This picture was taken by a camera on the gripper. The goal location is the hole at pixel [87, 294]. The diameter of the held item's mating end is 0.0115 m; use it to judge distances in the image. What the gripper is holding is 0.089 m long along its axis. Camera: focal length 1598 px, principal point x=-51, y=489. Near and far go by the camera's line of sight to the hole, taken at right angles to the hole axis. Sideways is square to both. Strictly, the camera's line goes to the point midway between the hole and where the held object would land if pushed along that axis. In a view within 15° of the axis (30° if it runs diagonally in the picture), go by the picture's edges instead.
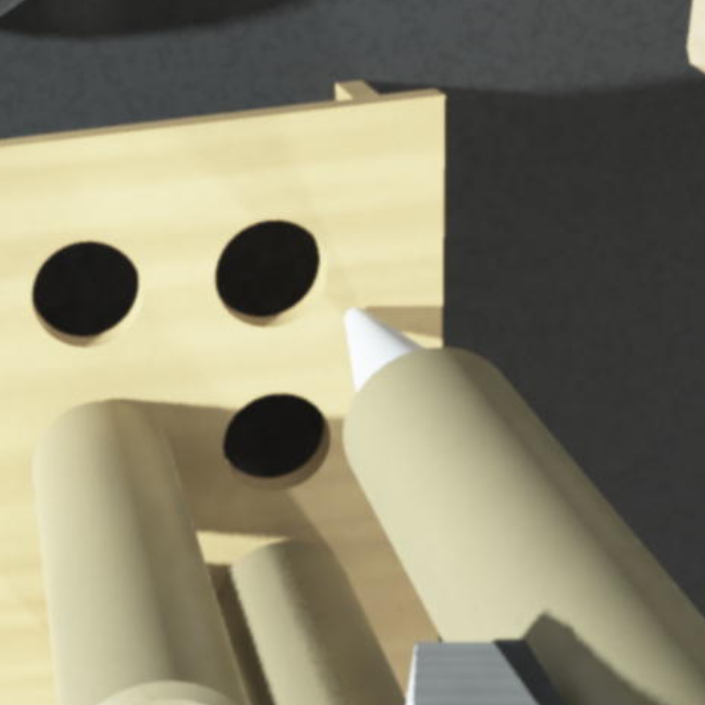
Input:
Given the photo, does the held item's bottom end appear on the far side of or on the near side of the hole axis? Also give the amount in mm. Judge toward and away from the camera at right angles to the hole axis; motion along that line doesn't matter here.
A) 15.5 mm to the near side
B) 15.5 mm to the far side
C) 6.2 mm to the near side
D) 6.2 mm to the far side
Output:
B
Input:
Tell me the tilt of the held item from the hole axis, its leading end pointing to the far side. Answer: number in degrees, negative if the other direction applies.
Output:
-1
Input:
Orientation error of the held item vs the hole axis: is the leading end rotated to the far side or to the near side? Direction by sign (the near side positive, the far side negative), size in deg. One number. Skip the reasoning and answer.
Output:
1
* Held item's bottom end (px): x=356, y=317
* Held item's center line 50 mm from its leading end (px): x=498, y=531
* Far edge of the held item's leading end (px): x=360, y=326
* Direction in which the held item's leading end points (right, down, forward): [0.00, -0.44, 0.90]
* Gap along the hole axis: 1.0 mm
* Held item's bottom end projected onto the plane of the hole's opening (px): x=354, y=314
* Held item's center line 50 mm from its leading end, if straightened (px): x=499, y=519
